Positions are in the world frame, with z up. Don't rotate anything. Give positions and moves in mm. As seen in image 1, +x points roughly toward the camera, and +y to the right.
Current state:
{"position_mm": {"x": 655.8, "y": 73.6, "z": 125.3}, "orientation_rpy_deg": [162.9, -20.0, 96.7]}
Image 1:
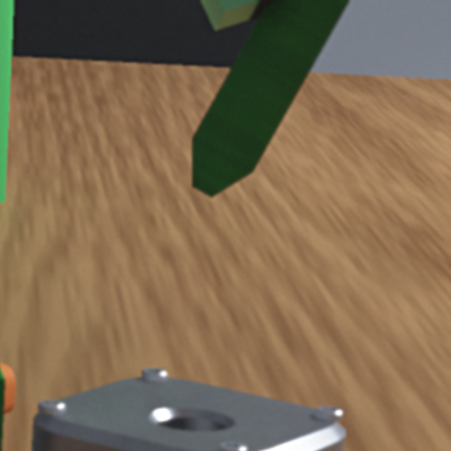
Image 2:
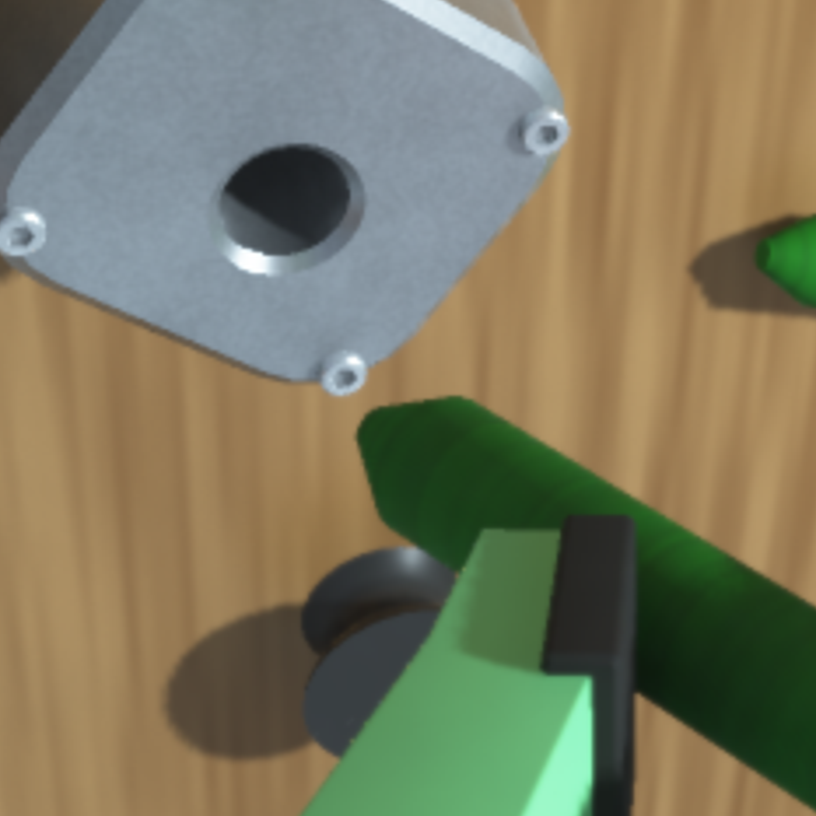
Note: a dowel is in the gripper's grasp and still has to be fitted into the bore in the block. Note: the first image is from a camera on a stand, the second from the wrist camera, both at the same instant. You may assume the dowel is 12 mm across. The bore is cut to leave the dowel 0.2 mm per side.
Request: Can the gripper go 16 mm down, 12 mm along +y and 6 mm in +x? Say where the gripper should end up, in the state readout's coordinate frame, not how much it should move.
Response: {"x": 661.8, "y": 85.6, "z": 109.3}
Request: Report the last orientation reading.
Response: [162.9, -20.0, 96.7]
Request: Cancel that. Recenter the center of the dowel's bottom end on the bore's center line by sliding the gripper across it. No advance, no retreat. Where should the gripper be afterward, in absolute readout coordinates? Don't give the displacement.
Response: {"x": 661.2, "y": 74.4, "z": 125.3}
